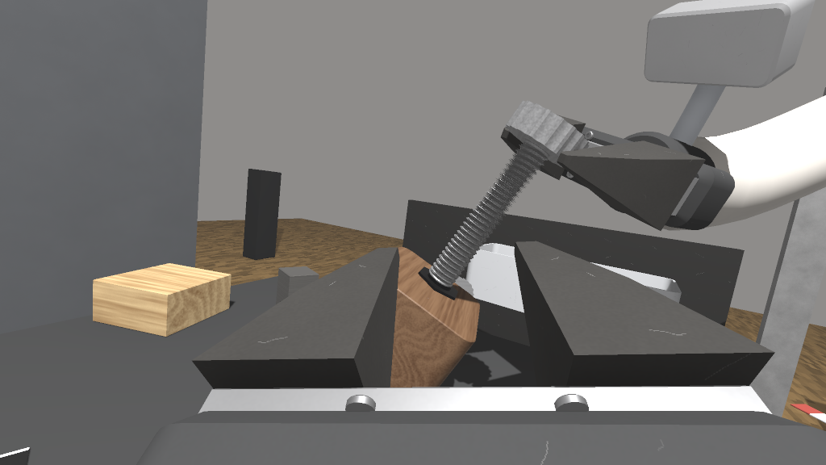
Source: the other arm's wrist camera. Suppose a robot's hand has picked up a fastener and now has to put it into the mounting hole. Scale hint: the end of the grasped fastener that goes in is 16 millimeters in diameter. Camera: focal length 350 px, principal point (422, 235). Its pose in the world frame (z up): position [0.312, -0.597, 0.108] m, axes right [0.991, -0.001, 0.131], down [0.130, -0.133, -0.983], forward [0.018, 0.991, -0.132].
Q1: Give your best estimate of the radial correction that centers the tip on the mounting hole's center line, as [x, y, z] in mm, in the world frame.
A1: [2.4, 7.6, -0.4]

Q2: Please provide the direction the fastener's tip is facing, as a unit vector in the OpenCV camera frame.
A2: [-0.56, 0.79, 0.25]

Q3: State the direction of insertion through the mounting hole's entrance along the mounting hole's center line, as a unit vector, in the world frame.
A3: [-0.45, 0.09, -0.89]

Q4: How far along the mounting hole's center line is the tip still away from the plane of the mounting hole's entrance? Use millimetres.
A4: 4 mm

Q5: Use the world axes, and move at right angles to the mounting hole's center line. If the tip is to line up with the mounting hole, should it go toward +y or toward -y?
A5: +y

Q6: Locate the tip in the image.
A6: (440, 278)

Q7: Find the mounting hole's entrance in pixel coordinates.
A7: (439, 281)

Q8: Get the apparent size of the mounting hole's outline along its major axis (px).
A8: 29 px

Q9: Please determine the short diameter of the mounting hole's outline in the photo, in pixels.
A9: 8 px

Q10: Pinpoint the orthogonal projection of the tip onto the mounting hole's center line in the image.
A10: (443, 276)

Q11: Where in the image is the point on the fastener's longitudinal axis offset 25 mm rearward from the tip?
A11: (466, 242)

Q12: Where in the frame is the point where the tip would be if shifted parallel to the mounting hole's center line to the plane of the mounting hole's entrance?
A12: (435, 284)

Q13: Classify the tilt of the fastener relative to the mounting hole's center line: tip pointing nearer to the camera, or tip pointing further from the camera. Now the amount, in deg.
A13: Further, 3 deg

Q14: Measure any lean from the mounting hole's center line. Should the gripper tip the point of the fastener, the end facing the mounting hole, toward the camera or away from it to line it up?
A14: Toward the camera

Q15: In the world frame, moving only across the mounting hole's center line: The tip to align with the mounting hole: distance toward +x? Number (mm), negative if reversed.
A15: 2

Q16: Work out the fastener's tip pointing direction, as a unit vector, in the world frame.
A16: [-0.44, 0.14, -0.89]

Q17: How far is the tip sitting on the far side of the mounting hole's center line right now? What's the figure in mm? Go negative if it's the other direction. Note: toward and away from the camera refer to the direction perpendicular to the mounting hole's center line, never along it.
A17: -8

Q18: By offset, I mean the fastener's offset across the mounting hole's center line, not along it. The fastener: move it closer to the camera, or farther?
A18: Farther

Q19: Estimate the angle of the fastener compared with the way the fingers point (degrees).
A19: 72 deg
